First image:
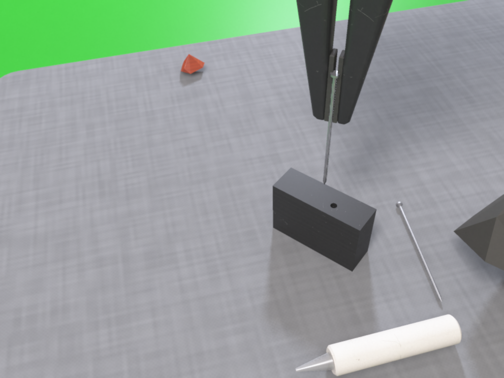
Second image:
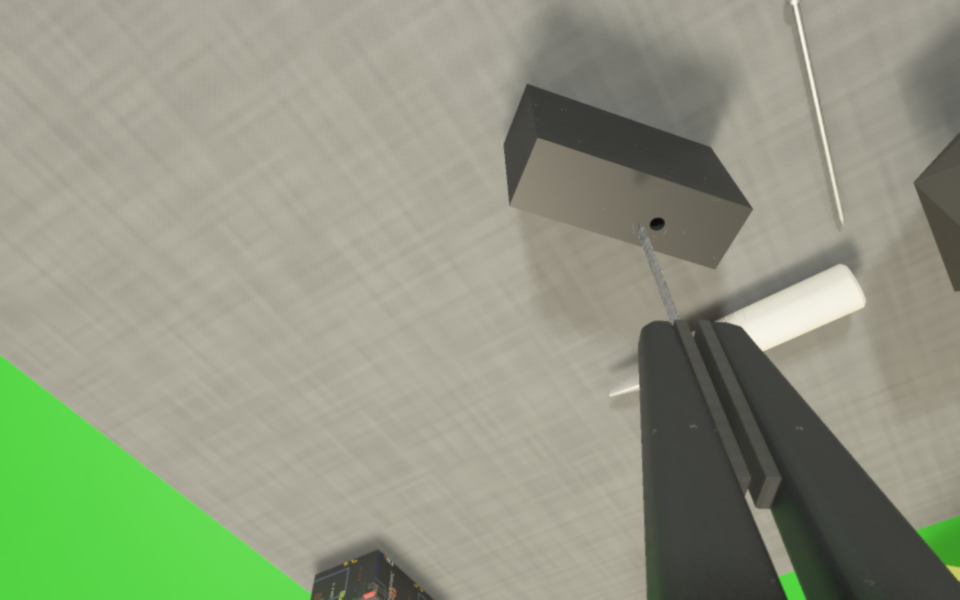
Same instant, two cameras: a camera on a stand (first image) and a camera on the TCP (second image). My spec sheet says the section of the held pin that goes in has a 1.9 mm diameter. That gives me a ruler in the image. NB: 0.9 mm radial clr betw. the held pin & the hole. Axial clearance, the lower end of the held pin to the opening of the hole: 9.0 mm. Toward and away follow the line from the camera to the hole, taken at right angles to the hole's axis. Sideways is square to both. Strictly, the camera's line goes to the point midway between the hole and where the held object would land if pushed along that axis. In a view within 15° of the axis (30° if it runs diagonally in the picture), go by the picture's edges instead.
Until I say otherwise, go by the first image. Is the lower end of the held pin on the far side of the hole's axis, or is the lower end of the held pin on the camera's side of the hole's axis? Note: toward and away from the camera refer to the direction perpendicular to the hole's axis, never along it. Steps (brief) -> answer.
The first image: tip at [324, 184], hole at [333, 205]
The second image: tip at [638, 223], hole at [657, 224]
Let g be the gap along the axis, d the offset away from the first image's camera, and s the offset to the right in the first image
s ≈ -6.0 mm
In the first image it looks 10.3 mm out along the axis: 0.67 g + 0.74 d + 0.01 s = 10.3
In the second image it looks -1.7 mm out along the axis: 0.53 g - 0.8 d + 0.29 s = -1.7
Solving: g = 9.0 mm, d = 5.9 mm
Answer: far side
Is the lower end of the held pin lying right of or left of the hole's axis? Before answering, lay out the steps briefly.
Tip at [324, 184], hole at [333, 205]
Gap along the axis ≈ 9.0 mm
Pushed straight in, it lands at [323, 196]
Its miss has a component of 11.5 px left
Scale that way ≈ 1.91 px/mm
Offset = 11.5 / 1.91 = 6.0 mm
Answer: left
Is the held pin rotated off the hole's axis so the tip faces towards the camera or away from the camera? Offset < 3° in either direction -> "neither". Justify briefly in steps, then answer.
If it were straight, the held pin would be seen about 44° from end-on
It's seen about 43° from end-on
Its rear end leans 44 - 43 = 1° towards the camera, so its tip points away from the camera
Answer: neither
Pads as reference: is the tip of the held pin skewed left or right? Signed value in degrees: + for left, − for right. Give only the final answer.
0
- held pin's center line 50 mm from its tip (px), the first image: [331, 108]
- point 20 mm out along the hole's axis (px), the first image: [337, 178]
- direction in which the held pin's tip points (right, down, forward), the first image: [0.03, 0.67, 0.74]
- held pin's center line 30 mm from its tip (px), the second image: [669, 304]
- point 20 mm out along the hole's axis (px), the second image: [677, 270]
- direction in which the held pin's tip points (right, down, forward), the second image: [-0.01, -0.58, 0.81]
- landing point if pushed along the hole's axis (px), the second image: [631, 204]
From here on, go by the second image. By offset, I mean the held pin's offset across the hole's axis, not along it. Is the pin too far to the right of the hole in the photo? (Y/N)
N
